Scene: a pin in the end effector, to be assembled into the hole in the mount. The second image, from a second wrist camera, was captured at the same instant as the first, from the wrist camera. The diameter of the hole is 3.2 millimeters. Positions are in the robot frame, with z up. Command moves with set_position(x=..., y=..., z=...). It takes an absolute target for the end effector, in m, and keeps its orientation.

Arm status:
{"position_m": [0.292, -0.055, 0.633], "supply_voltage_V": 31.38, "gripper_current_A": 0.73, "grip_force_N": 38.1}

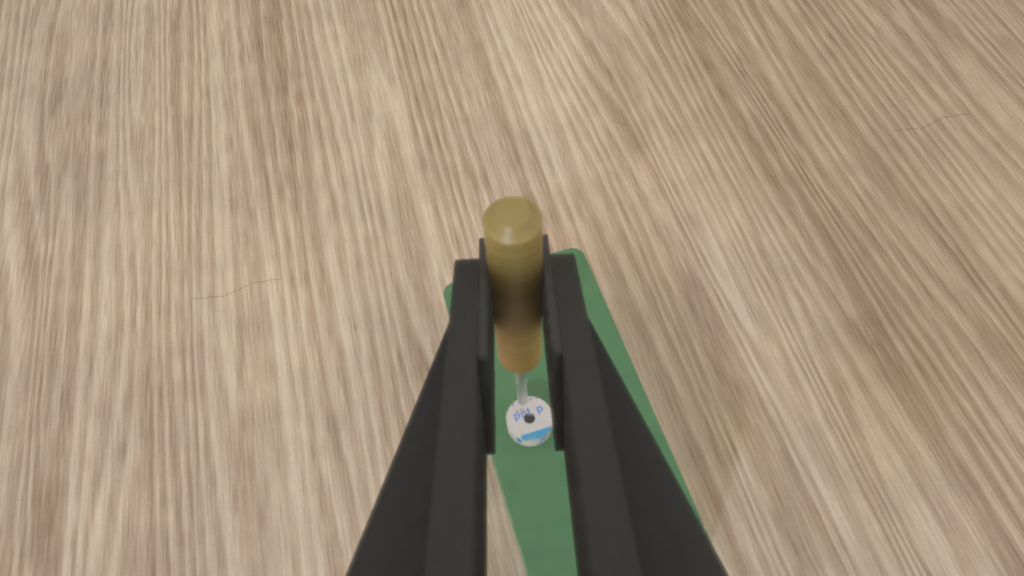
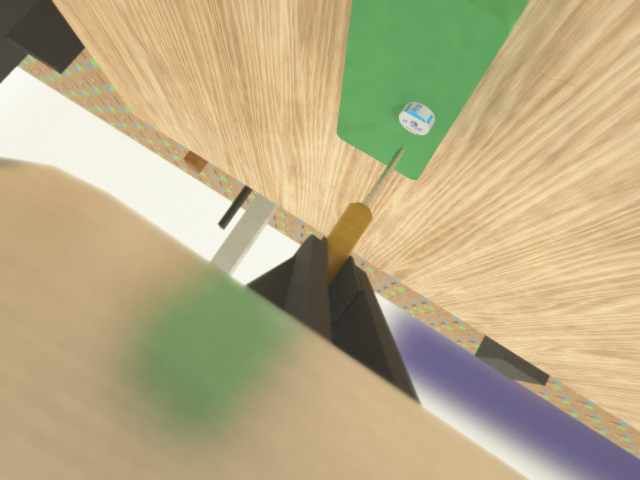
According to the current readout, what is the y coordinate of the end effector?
-0.055 m
